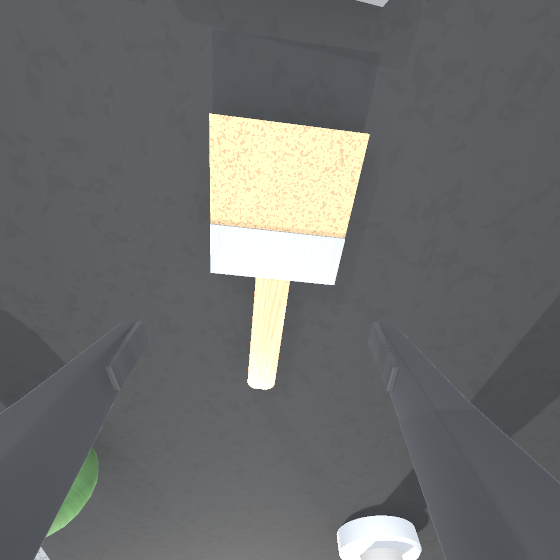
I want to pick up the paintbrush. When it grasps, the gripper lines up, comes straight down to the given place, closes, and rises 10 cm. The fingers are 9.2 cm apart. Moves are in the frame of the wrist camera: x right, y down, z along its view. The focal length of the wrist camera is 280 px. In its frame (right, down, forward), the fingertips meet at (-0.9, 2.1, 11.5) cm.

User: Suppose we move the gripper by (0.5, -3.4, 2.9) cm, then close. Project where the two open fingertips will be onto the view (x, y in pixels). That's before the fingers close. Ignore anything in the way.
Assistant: (181, 255) and (360, 255)

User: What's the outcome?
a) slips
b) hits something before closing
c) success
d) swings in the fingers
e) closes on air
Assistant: c

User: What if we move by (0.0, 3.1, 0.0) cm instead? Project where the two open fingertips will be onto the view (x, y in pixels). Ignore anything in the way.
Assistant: (146, 407) and (369, 408)

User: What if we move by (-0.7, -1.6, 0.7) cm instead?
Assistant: (137, 292) and (348, 292)

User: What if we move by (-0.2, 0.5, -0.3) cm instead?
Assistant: (138, 346) and (368, 346)

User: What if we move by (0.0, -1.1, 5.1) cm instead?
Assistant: (187, 296) and (342, 296)

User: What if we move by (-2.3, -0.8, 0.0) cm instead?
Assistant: (89, 311) and (312, 311)

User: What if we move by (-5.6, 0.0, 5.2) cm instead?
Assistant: (93, 315) and (247, 316)
